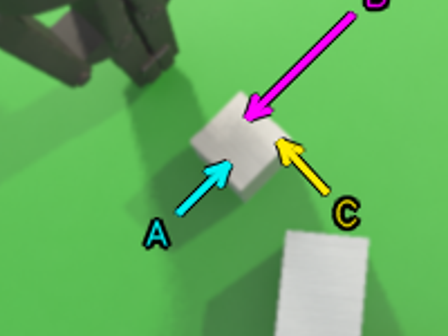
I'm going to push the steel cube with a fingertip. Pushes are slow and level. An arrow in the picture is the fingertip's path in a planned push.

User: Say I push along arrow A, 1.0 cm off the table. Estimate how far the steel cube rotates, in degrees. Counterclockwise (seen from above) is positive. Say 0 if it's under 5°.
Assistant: 0
